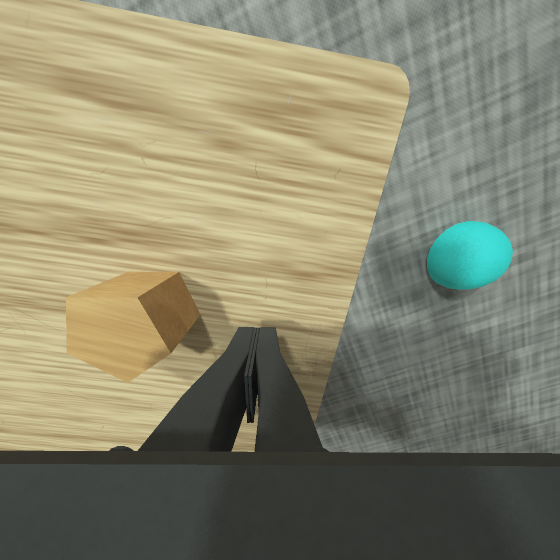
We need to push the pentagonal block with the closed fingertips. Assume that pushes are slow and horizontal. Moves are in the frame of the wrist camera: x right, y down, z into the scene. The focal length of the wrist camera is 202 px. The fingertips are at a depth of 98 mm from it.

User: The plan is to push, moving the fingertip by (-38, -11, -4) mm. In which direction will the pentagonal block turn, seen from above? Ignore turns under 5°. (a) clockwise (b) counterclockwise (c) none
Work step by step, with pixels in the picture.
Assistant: The push goes from (257, 347) to (175, 325).
In the picture, it goes mostly left.
The center of mass is at (141, 318).
The push's line passes through the center of mass.
Pushing left, through the center of mass, slides it with almost no turn.
Answer: c

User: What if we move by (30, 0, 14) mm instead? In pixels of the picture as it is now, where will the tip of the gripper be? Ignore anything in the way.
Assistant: (313, 338)

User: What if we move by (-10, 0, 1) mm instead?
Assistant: (238, 346)

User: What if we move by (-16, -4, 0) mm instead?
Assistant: (224, 338)

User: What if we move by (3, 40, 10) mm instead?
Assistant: (265, 415)
